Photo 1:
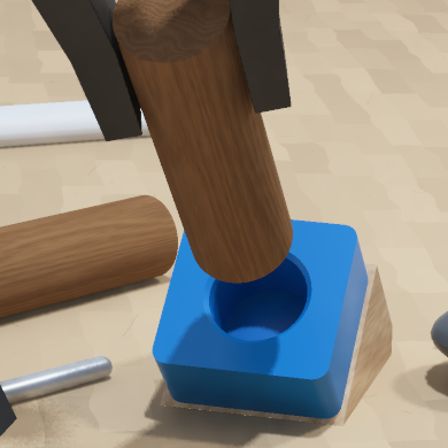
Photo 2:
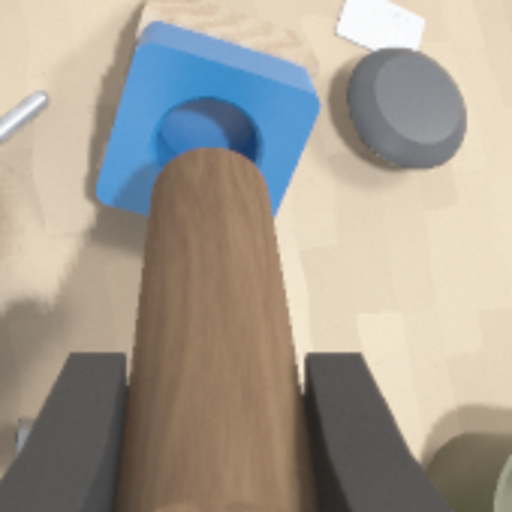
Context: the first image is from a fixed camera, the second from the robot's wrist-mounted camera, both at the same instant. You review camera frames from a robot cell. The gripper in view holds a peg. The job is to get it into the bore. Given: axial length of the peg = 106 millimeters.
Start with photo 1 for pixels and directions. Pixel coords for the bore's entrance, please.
(257, 293)

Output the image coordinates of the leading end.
(242, 237)

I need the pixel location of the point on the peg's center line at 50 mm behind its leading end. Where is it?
(211, 140)

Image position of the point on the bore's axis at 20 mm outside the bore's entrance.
(245, 259)

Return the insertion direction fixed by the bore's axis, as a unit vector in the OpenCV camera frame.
[0.11, 0.58, 0.81]

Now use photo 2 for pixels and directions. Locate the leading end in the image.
(210, 201)

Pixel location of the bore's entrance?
(206, 150)

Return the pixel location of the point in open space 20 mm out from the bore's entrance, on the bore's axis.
(206, 180)

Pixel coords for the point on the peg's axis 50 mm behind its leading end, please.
(213, 321)

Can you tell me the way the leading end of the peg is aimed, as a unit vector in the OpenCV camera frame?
[0.01, -0.61, 0.79]

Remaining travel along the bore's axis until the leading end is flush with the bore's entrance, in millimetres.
31.8 mm

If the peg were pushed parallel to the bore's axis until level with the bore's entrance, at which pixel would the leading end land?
(210, 150)

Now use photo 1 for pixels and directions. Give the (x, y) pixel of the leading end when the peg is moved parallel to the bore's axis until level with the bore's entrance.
(261, 293)
